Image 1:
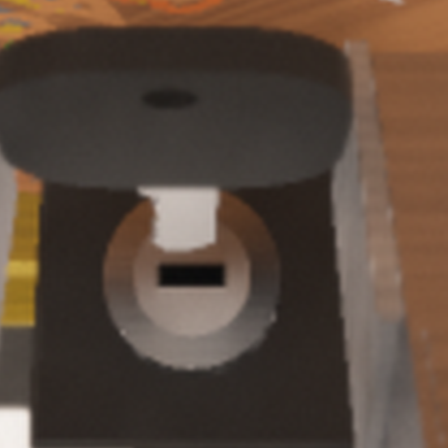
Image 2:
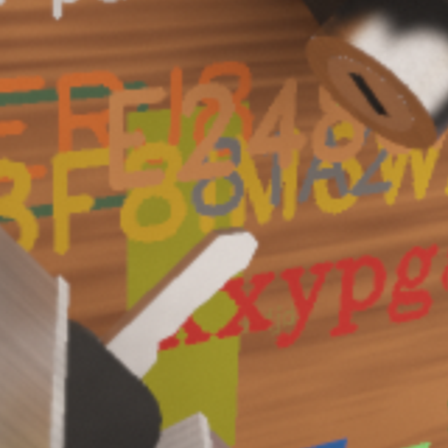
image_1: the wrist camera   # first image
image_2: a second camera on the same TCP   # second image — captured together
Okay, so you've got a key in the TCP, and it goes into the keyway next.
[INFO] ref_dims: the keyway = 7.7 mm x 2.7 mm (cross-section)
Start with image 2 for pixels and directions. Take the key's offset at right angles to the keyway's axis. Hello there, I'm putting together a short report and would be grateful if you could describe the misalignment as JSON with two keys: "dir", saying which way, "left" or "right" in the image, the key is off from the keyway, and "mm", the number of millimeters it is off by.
{"dir": "right", "mm": 1}

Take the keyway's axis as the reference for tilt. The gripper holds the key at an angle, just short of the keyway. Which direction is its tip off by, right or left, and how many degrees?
Right, 3.8 degrees

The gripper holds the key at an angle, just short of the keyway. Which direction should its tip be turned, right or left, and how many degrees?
Left, 3.8 degrees

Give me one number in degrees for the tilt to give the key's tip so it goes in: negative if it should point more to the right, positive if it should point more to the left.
+3.8°

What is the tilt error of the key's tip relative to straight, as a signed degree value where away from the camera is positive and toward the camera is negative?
-3.2°
